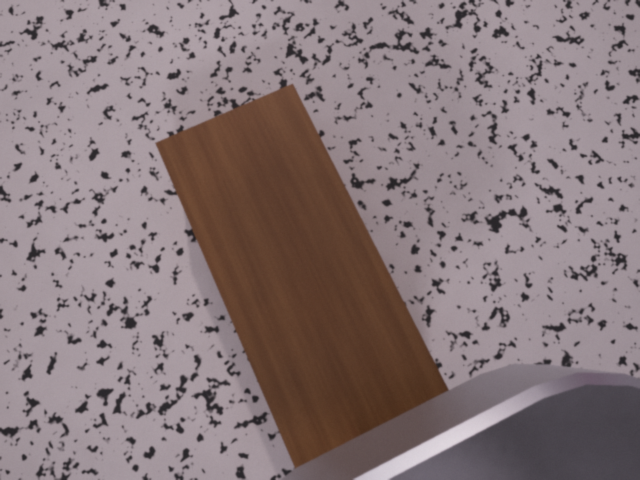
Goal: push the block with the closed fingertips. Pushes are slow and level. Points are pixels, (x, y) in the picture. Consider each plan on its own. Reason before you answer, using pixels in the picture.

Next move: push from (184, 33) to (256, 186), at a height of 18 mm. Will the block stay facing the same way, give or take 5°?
Center of mass: (298, 270)
Looking along the push, its line passes 1 mm right of the center of mass.
That leaves almost no lever to turn it.
Answer: Yes

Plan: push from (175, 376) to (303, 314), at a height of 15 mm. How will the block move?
Center of mass: (298, 270)
Looking along the push, its line passes 17 mm right of the center of mass.
Pushing on the right turns it counterclockwise.
Answer: It slides, and turns counterclockwise by about 20° (seen from above).

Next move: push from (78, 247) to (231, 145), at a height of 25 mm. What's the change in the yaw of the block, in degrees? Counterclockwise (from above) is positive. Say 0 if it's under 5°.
Center of mass: (298, 270)
Looking along the push, its line passes 55 mm left of the center of mass.
Pushing on the left turns it clockwise.
Answer: -23

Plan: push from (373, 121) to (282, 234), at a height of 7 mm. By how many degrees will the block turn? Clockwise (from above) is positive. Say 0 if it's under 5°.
Center of mass: (298, 270)
Looking along the push, its line passes 16 mm right of the center of mass.
Pushing on the right turns it counterclockwise.
Answer: -25

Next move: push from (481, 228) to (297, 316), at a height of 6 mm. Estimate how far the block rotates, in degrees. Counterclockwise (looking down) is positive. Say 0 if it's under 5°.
Center of mass: (298, 270)
Looking along the push, its line passes 16 mm left of the center of mass.
Pushing on the left turns it clockwise.
Answer: -28

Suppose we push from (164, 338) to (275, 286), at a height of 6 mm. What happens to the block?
Center of mass: (298, 270)
The line of the push goes through the center of mass.
That leaves almost no lever to turn it.
Answer: It slides along with almost no turn.
